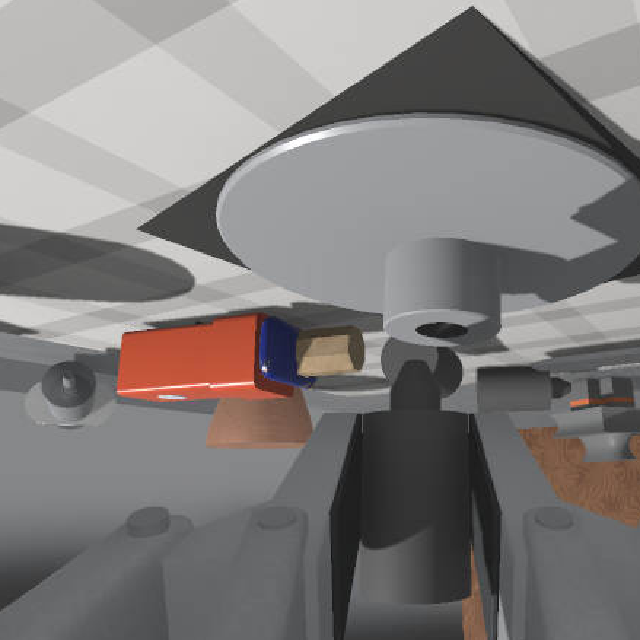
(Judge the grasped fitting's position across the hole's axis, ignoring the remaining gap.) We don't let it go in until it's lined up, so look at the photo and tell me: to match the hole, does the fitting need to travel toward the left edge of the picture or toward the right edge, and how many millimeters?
Toward the right edge, 5.2 mm
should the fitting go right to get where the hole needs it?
yes
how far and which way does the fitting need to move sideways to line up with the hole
5.2 mm right
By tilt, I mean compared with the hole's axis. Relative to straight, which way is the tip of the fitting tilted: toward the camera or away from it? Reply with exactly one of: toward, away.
toward
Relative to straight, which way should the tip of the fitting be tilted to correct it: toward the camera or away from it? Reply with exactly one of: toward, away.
away
